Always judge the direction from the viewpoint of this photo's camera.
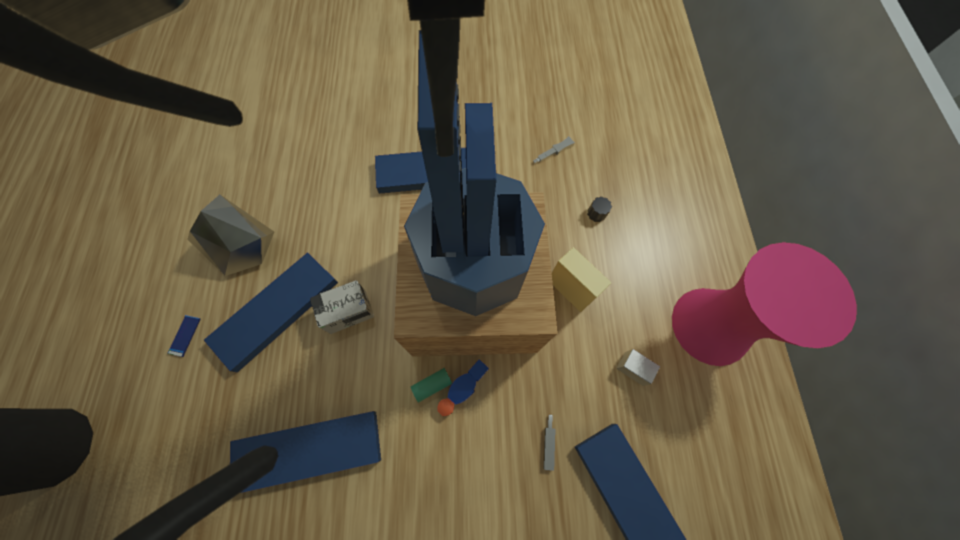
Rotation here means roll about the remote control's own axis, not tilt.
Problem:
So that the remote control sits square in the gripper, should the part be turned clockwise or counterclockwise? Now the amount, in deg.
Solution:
6° counterclockwise
